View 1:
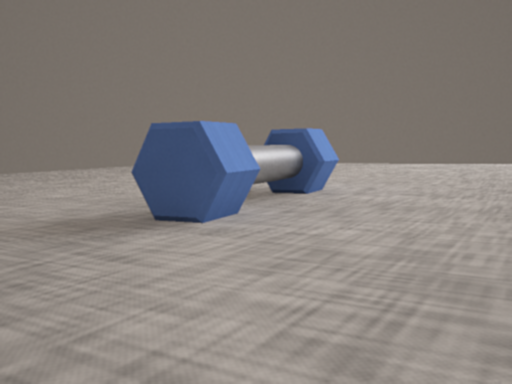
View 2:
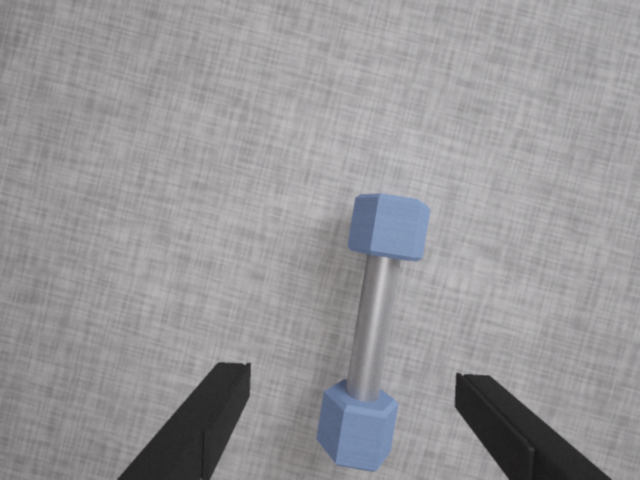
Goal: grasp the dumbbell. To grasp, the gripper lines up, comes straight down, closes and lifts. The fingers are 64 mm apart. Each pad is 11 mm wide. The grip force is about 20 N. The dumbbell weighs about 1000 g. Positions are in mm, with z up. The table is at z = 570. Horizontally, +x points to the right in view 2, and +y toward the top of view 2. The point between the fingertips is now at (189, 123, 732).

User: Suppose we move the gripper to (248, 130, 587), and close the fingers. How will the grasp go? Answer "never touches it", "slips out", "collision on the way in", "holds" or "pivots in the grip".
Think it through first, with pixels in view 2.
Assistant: Open fingertips: (374, 288) and (462, 292)
Their height above the table: 17 mm
Way in: a finger hits the dumbbell at (377, 299).
Answer: collision on the way in

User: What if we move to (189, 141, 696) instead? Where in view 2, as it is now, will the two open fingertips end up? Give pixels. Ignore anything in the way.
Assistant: (269, 301) and (421, 308)

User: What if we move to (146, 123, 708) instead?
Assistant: (152, 352) and (317, 360)
